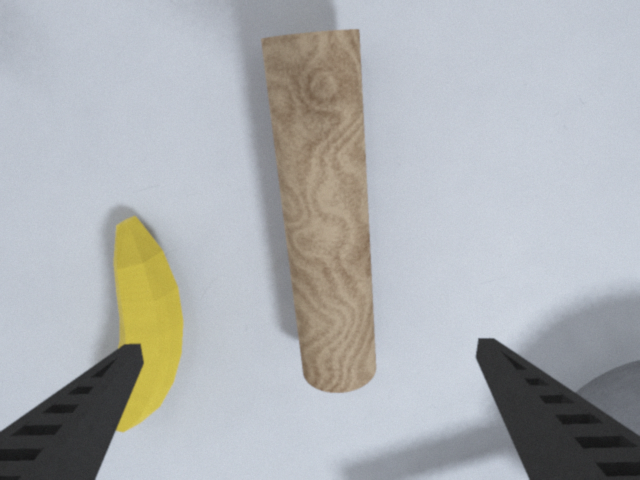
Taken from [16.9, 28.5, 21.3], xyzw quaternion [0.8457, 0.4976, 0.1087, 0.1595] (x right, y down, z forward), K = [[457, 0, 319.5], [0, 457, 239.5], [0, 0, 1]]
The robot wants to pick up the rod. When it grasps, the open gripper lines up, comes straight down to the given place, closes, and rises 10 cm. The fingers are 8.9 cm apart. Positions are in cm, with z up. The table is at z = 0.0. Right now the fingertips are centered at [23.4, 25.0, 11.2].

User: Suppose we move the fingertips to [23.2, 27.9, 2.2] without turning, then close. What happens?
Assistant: It's held firmly, and lifts cleanly.
